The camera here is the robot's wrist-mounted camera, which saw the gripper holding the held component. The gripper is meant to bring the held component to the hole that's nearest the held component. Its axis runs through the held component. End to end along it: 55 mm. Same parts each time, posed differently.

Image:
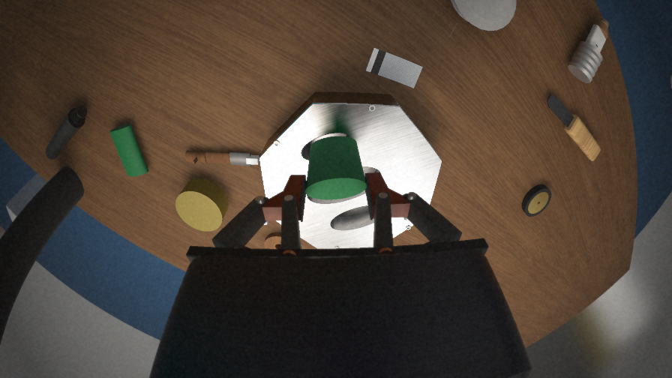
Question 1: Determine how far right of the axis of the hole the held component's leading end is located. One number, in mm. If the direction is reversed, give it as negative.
5.9

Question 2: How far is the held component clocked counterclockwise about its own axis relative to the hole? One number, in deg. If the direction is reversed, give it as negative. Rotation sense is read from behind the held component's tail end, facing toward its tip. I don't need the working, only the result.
-15

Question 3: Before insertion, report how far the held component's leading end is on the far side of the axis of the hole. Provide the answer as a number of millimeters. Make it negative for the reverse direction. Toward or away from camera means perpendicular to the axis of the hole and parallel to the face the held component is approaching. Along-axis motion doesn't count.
-1.9

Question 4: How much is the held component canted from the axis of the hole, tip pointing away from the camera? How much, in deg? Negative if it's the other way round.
0

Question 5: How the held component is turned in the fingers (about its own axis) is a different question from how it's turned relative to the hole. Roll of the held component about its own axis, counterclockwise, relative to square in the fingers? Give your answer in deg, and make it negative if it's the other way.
5

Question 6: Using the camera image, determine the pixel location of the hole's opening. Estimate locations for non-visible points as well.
(325, 147)

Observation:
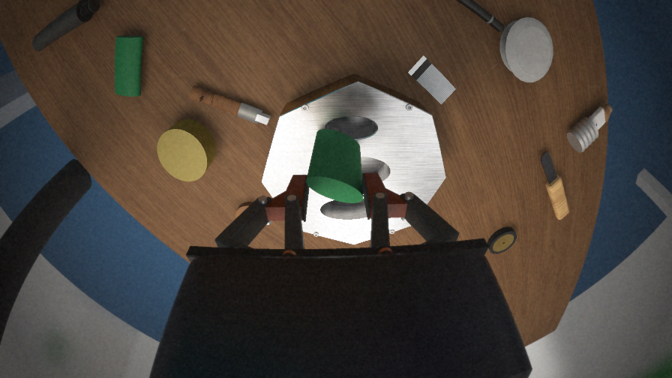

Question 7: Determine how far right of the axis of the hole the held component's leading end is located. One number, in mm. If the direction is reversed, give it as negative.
-10.1

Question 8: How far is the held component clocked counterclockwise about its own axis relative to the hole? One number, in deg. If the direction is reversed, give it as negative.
-25

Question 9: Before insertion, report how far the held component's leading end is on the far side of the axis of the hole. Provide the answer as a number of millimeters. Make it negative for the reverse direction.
7.2

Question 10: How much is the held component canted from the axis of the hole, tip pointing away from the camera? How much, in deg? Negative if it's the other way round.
-4

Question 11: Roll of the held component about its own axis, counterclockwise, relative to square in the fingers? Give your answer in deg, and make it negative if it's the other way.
-25

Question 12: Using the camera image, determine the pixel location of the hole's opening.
(351, 128)

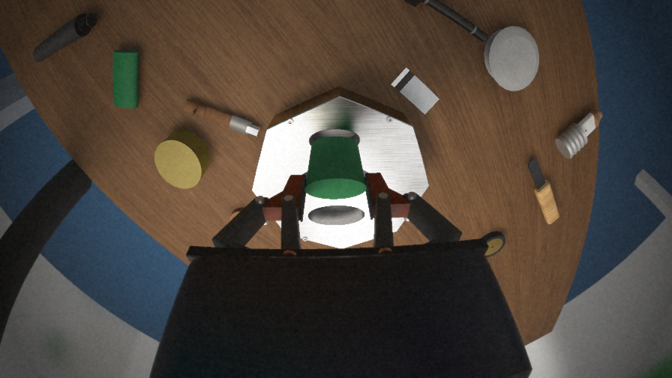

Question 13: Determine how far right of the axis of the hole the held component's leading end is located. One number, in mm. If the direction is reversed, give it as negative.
0.0

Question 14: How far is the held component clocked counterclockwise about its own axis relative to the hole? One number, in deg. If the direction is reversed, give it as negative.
0

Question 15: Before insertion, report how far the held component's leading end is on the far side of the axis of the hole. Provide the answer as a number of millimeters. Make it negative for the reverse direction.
0.0

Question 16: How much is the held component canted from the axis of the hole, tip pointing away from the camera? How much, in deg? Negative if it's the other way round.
0

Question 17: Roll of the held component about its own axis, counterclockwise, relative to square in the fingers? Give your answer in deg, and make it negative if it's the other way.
0

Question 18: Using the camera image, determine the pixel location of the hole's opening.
(334, 140)
